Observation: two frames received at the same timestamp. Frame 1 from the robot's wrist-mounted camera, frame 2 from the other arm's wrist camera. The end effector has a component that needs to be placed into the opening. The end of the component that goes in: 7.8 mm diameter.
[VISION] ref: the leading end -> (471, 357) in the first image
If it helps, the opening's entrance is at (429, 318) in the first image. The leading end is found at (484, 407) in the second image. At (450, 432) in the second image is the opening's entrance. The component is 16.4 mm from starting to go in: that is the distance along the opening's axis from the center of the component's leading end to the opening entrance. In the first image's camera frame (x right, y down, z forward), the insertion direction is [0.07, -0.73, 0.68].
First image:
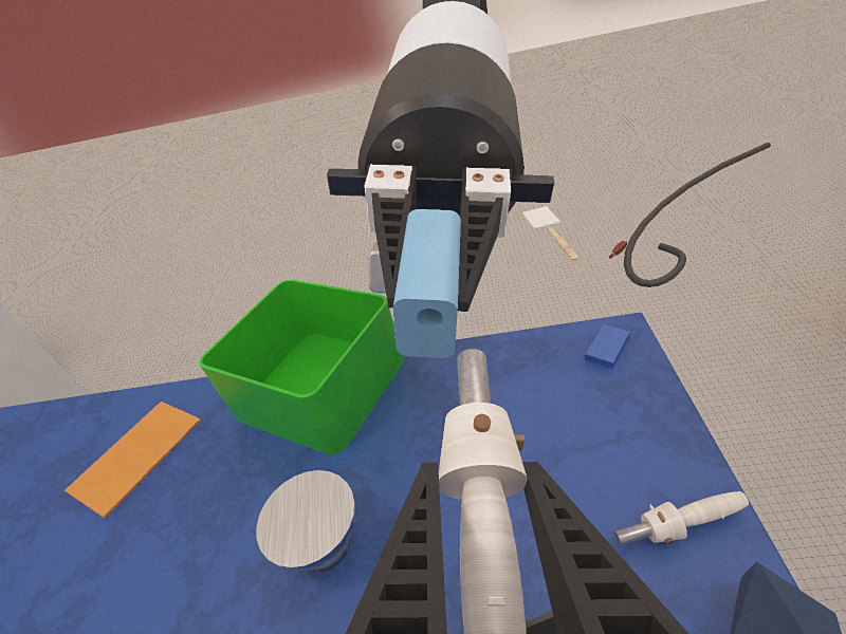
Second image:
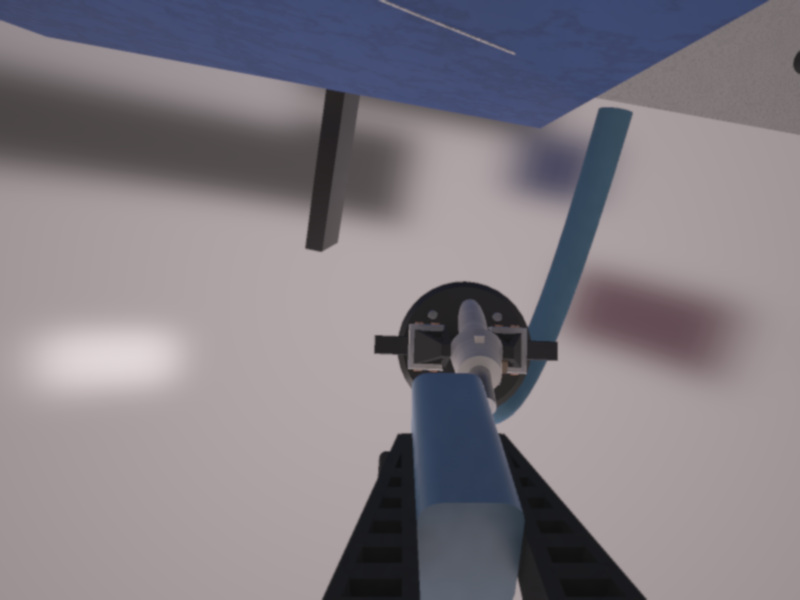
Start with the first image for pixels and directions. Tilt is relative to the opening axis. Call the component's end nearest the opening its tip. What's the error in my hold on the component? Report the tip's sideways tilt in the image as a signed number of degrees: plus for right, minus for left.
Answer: -4.5°
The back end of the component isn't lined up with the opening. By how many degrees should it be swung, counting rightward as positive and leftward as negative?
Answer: -4.5°
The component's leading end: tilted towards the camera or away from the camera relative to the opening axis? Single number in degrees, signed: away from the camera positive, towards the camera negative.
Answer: -1.8
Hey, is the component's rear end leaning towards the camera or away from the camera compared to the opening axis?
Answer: away
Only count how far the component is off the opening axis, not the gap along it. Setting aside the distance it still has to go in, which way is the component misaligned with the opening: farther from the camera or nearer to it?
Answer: Nearer
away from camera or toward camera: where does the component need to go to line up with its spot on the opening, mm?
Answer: away from camera, 2.9 mm
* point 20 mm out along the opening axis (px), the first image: (425, 371)
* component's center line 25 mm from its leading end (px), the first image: (478, 442)
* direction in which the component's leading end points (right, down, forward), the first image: [0.00, -0.75, 0.66]
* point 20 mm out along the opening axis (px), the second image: (444, 393)
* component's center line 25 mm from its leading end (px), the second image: (478, 365)
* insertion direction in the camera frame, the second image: [0.00, 0.37, -0.93]
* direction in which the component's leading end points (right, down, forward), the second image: [-0.08, 0.39, -0.92]
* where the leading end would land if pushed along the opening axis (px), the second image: (493, 441)
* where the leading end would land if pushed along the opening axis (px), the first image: (471, 313)
